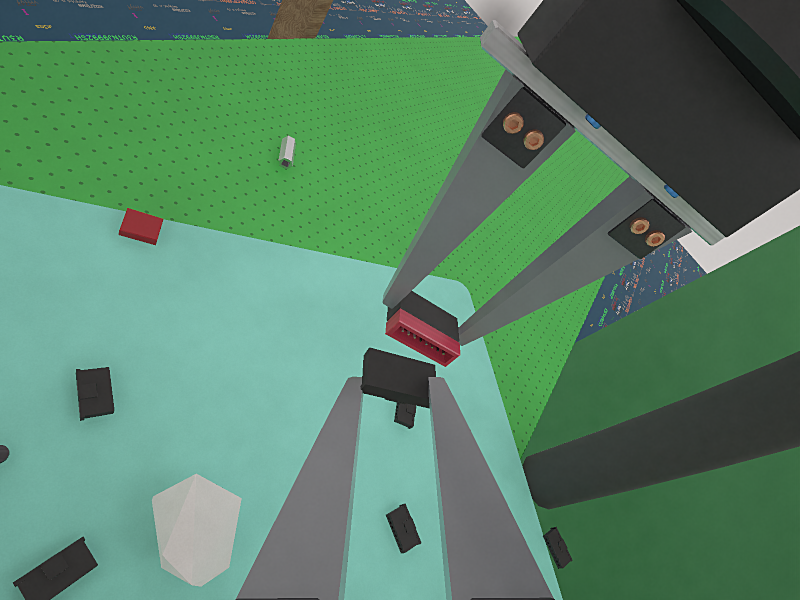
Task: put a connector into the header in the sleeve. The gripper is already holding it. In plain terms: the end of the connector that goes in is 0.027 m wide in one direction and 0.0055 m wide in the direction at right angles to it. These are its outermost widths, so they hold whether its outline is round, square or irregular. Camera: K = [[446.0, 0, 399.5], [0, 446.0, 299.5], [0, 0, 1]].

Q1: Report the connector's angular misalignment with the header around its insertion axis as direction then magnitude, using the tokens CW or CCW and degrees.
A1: CCW 11
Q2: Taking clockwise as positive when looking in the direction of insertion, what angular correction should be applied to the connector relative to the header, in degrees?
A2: 11°
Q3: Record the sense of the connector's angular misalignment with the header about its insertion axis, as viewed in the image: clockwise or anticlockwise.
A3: anticlockwise
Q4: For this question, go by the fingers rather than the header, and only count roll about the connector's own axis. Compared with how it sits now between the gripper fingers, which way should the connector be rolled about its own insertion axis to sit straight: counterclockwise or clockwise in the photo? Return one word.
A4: counterclockwise
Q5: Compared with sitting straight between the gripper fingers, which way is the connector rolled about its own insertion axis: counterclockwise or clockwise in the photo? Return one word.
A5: clockwise
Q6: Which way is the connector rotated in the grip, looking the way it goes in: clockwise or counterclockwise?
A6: clockwise
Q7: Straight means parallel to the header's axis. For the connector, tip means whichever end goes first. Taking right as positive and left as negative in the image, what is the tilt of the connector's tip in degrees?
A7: -2°
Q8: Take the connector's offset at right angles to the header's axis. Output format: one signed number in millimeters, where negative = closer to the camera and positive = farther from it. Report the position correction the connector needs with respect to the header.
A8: 5.3
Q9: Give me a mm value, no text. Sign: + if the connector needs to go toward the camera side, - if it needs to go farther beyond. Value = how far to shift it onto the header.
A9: -5.3
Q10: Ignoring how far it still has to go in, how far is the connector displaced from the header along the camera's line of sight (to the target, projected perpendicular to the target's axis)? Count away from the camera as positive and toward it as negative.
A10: -5.3 mm
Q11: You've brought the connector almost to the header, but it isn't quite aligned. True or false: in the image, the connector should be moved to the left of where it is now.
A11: False
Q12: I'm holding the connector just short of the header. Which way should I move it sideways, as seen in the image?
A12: Right.
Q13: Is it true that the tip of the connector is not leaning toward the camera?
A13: No
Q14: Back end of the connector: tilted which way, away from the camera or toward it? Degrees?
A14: Away from the camera, 8°
